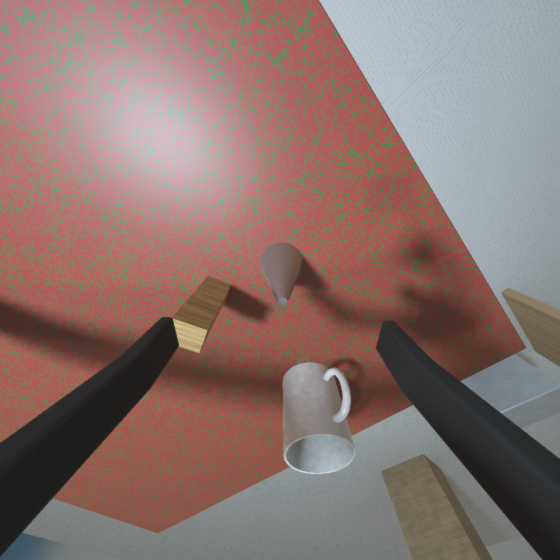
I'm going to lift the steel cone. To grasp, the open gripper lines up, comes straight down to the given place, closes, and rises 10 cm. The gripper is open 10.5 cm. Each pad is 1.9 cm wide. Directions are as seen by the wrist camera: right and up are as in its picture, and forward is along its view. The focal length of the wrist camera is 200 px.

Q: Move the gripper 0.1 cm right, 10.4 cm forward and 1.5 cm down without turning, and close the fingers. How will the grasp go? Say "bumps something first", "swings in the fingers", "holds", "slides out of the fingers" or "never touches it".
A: never touches it

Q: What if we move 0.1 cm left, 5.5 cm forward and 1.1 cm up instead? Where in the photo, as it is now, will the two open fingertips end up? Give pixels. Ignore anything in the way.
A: [210, 300] and [343, 303]

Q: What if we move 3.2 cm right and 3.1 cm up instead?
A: [238, 272] and [440, 276]

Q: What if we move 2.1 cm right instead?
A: [216, 332] and [419, 335]

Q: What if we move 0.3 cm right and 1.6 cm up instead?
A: [181, 301] and [384, 304]
